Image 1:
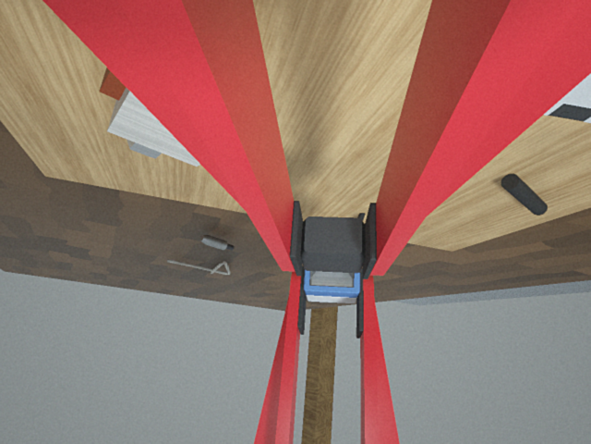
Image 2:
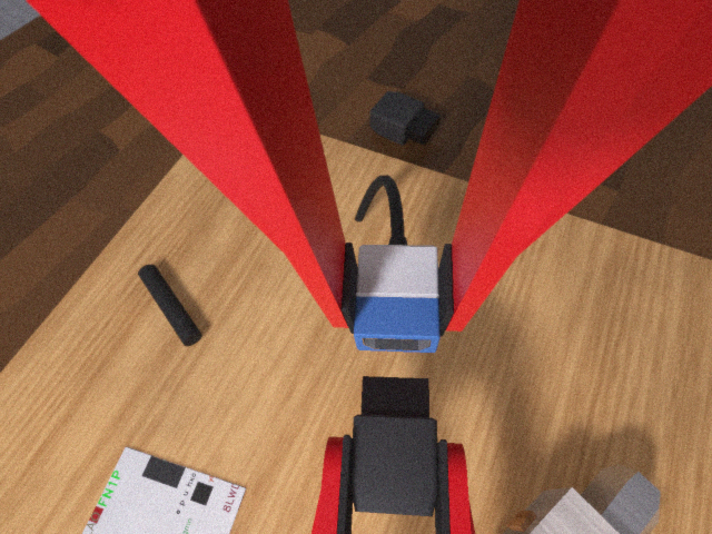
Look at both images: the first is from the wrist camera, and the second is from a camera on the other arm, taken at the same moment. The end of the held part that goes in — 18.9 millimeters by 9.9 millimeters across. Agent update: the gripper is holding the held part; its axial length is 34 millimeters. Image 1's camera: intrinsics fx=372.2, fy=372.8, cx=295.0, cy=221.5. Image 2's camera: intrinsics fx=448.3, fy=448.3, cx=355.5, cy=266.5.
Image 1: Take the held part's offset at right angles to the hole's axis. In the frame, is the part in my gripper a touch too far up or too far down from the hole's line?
up

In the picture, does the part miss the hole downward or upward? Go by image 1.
It misses upward in the picture.

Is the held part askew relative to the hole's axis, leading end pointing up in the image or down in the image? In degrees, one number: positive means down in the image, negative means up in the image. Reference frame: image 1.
0
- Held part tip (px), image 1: (332, 260)
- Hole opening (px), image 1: (332, 274)
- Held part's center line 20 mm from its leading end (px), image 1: (332, 247)
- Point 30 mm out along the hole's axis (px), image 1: (332, 256)
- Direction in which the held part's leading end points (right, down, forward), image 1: [0.09, 0.36, 0.93]
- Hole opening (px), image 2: (396, 344)
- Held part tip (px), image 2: (395, 381)
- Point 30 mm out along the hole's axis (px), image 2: (394, 452)
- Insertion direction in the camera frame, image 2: [0.06, -0.89, 0.45]
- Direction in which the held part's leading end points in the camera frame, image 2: [0.05, -0.89, 0.45]
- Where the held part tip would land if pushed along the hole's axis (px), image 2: (396, 348)
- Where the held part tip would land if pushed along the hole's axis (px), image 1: (332, 266)

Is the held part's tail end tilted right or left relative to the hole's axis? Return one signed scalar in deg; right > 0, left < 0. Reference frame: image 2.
0
